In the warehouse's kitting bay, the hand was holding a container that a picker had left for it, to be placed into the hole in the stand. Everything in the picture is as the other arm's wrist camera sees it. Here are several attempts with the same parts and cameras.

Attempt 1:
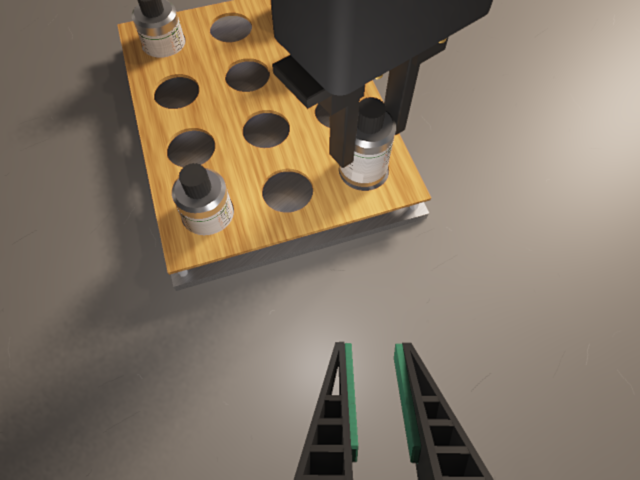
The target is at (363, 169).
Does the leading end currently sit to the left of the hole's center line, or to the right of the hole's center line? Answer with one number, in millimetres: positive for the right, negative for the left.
-0.7

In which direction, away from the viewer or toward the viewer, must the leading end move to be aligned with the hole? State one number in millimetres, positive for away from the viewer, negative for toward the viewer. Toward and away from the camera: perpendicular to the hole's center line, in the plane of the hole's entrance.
-0.4
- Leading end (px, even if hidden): (362, 168)
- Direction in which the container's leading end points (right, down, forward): [-0.01, 0.45, 0.89]

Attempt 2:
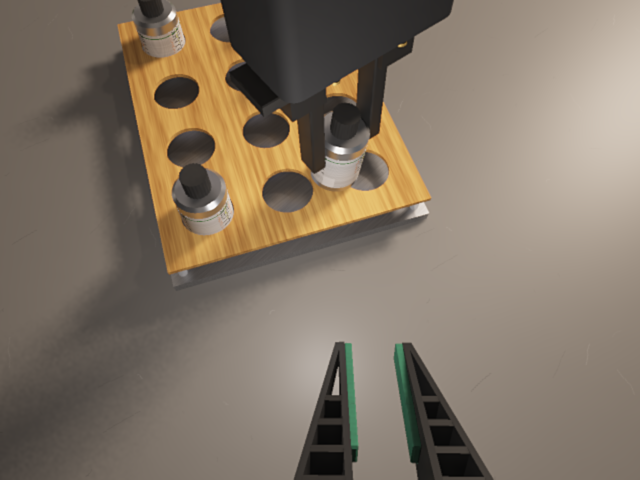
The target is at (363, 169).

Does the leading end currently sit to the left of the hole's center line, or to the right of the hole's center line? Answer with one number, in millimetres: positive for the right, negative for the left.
-17.5

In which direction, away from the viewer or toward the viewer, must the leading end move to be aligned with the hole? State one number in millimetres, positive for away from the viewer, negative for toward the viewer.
5.2
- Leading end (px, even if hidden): (333, 172)
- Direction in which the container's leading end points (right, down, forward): [-0.10, 0.43, 0.90]

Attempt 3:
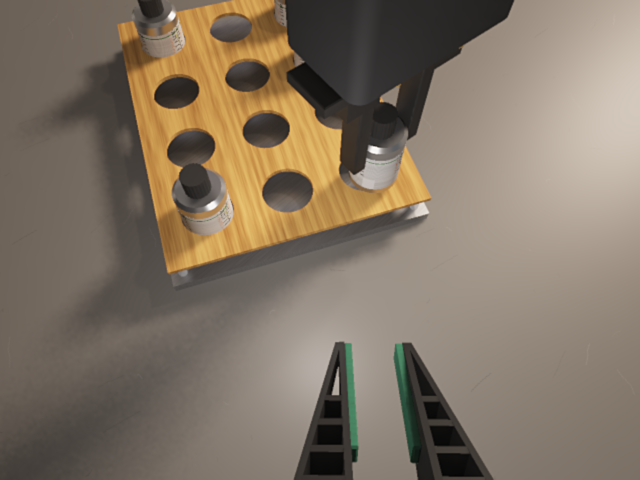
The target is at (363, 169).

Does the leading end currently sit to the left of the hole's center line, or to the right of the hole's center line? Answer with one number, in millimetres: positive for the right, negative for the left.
5.5

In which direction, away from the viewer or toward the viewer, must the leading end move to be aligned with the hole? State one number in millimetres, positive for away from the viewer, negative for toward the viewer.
5.1
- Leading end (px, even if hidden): (372, 174)
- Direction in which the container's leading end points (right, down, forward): [-0.01, 0.45, 0.89]

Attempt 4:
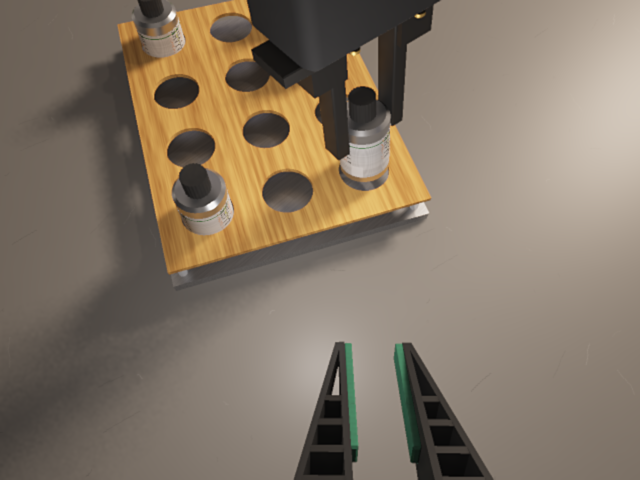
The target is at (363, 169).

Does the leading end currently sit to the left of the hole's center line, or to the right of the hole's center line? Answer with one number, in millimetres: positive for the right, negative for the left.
0.0

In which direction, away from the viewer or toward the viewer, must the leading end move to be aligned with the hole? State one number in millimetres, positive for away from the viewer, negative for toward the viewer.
-0.1
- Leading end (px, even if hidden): (364, 165)
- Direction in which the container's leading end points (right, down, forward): [0.10, 0.53, 0.85]

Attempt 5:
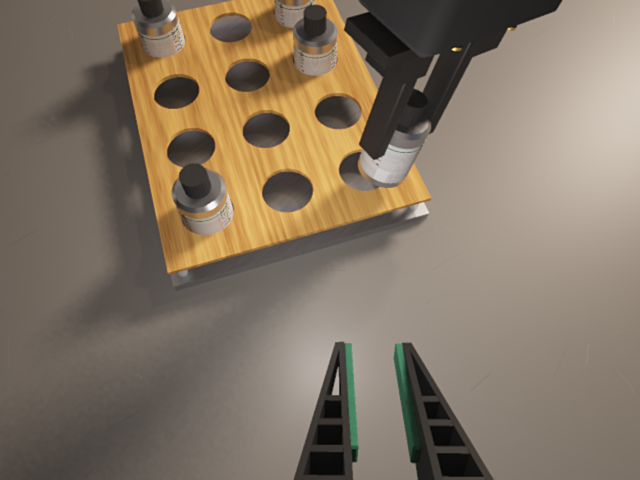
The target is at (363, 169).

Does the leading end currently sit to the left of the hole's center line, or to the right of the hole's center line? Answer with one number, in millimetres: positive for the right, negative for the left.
10.1

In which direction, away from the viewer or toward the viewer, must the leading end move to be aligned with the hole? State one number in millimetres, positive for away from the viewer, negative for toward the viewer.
7.3
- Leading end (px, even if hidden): (381, 170)
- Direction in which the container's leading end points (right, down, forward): [-0.19, 0.55, 0.82]

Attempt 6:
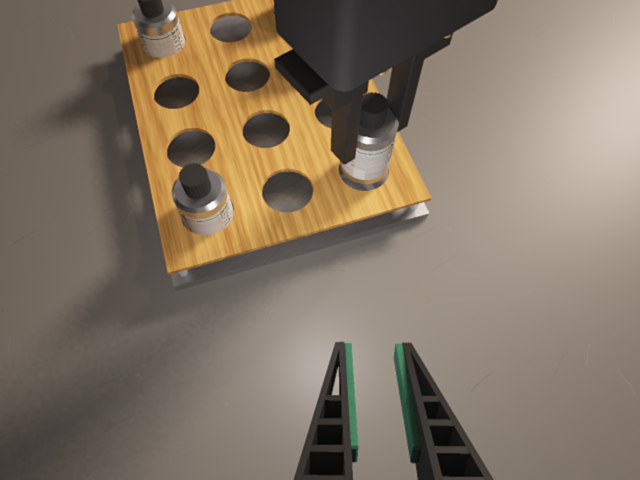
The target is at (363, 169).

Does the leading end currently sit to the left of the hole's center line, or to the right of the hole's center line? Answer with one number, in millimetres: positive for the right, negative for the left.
0.0

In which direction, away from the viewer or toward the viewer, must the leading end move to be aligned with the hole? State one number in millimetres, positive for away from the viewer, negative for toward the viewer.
0.0
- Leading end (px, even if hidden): (364, 165)
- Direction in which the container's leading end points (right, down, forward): [-0.01, 0.45, 0.89]

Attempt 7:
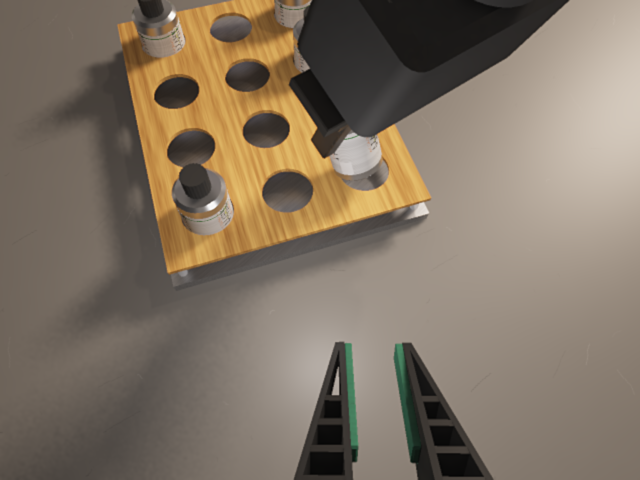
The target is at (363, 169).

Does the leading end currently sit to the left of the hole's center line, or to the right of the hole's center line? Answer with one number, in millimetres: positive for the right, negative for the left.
-3.4

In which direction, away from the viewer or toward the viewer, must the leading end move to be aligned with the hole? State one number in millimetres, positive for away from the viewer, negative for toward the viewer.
5.3
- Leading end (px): (358, 165)
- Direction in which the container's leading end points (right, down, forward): [0.25, 0.65, 0.71]

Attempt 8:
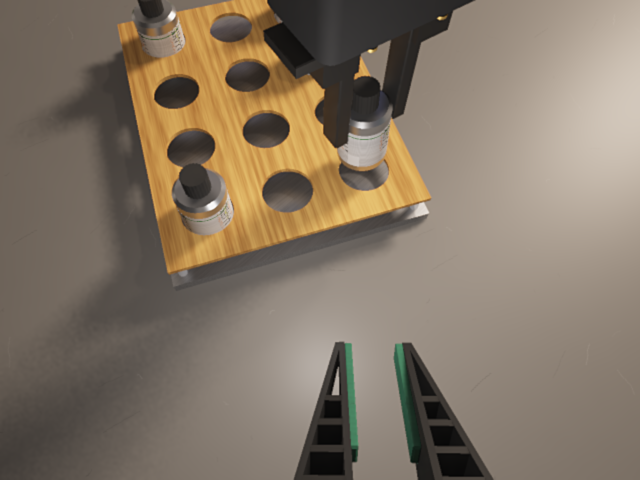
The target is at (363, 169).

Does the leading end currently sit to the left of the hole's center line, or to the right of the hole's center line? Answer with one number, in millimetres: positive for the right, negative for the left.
-2.9

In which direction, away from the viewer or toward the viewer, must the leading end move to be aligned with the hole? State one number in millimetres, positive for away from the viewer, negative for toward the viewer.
-3.9
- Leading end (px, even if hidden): (361, 152)
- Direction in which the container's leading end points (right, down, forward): [0.03, 0.45, 0.89]
